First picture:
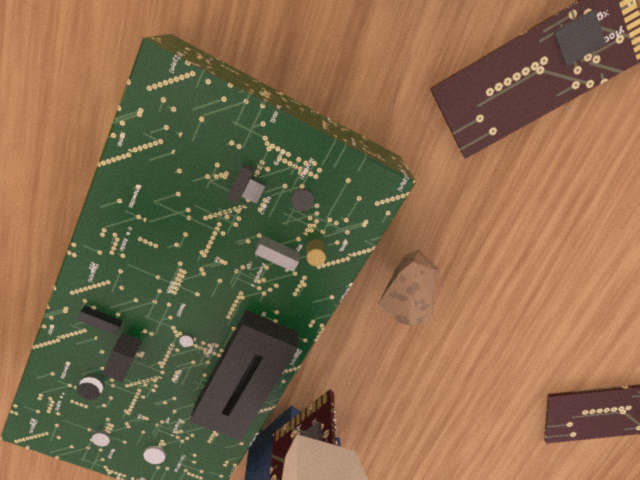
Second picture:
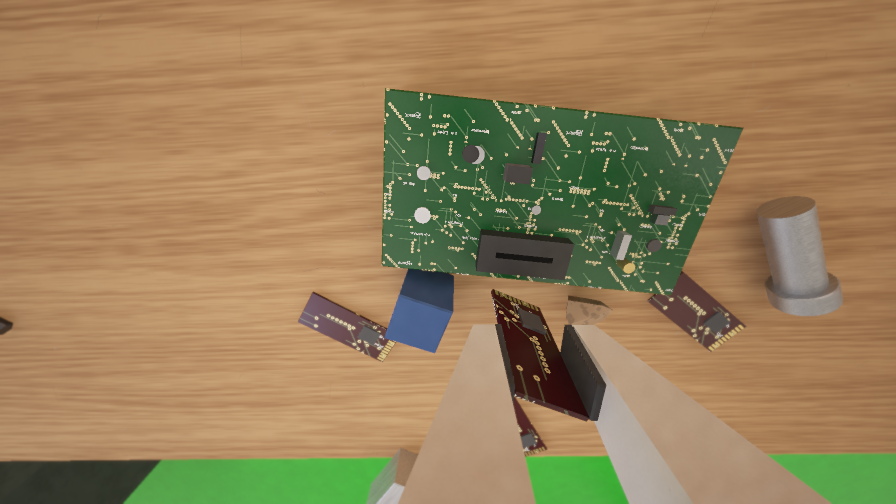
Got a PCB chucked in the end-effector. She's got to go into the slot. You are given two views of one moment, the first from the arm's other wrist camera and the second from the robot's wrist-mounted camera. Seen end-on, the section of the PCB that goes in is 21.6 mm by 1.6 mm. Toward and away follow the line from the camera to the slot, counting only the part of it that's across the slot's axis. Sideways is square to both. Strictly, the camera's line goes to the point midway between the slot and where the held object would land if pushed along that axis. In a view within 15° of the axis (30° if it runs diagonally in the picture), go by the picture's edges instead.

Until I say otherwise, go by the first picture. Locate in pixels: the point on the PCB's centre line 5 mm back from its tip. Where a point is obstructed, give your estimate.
x=303, y=426
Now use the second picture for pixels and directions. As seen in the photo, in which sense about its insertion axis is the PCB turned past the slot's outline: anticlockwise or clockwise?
clockwise
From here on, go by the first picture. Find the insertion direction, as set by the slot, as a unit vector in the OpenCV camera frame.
[-0.01, -0.41, 0.91]
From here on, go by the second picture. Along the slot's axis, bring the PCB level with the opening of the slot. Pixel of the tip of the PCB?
x=515, y=298
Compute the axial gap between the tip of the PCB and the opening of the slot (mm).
0.5 mm
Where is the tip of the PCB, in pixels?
x=515, y=299
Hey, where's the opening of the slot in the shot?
x=524, y=258
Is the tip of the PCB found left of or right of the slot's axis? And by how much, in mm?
Left, 9.4 mm
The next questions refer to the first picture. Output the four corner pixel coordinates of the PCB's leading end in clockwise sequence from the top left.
x=273, y=432, x=329, y=388, x=334, y=391, x=278, y=435
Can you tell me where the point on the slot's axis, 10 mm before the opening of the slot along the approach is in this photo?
x=236, y=413
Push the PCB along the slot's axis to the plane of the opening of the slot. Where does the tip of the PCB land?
x=303, y=411
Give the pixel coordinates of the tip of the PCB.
x=303, y=412
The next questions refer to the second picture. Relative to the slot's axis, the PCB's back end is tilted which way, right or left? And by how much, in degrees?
Right, 0.2 degrees
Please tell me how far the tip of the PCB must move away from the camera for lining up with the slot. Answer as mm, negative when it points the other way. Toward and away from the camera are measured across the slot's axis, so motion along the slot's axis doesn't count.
-15.9
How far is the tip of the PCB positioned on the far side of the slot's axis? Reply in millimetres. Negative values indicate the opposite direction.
15.9
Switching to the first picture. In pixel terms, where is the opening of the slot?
x=241, y=386
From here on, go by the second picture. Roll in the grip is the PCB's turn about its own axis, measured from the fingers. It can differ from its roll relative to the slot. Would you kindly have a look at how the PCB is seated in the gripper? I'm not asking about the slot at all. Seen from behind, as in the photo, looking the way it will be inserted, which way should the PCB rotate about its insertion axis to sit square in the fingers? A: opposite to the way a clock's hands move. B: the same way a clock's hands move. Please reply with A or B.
A
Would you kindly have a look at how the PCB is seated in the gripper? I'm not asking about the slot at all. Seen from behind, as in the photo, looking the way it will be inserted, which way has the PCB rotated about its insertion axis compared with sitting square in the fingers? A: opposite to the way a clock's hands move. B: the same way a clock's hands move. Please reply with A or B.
B
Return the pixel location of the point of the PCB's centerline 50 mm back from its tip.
x=549, y=399
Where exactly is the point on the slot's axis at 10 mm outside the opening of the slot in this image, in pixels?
x=529, y=269
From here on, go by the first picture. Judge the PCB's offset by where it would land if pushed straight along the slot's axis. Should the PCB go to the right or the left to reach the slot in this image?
The left
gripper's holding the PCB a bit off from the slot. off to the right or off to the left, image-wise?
to the right
